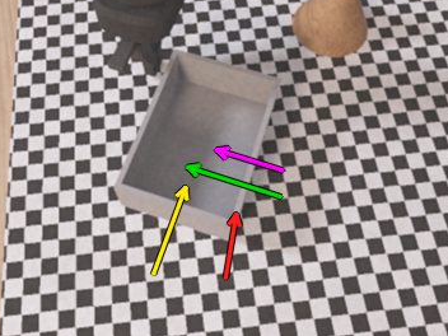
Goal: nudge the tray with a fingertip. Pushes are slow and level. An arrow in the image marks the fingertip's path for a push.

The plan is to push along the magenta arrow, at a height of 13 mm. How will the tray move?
It slides along with almost no turn.
